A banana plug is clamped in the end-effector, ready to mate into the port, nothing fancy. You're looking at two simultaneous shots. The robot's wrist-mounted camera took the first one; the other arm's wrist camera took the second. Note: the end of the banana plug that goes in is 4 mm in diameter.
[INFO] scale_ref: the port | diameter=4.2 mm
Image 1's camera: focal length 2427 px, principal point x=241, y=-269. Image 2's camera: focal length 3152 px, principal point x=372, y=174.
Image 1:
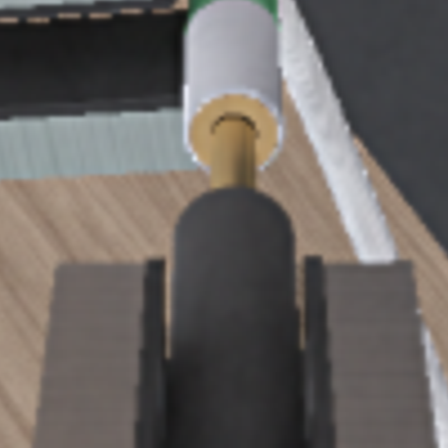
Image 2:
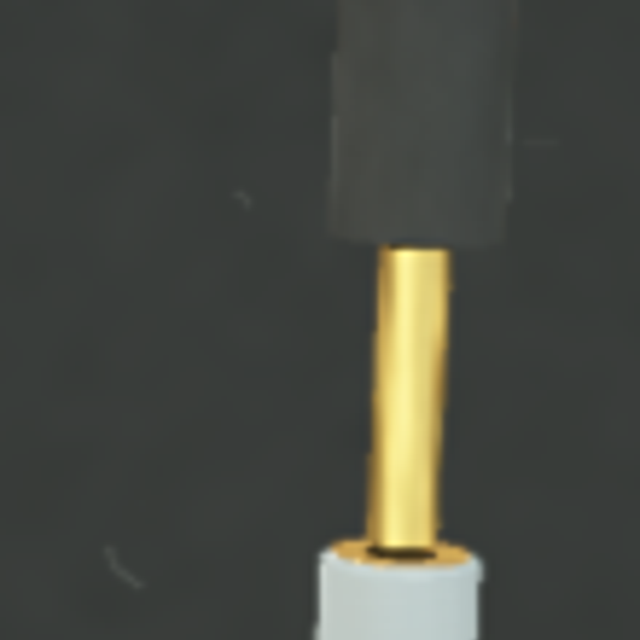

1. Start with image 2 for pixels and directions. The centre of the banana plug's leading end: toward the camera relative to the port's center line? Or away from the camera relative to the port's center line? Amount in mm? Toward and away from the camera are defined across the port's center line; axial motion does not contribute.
0.0 mm
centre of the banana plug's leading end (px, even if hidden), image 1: x=233, y=135
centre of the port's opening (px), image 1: x=233, y=134
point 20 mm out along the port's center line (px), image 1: x=234, y=252
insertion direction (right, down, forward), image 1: [-0.01, -0.32, 0.95]
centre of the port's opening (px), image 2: x=400, y=553
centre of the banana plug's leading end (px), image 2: x=401, y=551
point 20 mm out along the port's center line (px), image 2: x=418, y=204
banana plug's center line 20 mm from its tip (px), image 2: x=418, y=201
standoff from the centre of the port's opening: 0.2 mm
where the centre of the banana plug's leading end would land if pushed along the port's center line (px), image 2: x=401, y=553
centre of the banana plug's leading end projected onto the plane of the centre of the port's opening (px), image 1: x=233, y=134
